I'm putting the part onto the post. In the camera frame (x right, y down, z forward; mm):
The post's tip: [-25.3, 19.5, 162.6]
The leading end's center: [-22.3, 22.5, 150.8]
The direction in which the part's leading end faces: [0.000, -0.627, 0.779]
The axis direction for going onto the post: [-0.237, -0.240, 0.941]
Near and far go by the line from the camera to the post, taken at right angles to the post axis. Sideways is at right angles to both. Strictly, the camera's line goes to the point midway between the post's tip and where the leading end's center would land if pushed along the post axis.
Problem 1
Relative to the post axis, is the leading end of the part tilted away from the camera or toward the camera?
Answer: Toward

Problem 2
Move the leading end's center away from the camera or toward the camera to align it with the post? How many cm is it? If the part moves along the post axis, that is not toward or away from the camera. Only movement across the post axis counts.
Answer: 0.00 cm

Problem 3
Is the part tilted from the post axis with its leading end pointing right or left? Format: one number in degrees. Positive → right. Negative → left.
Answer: 17
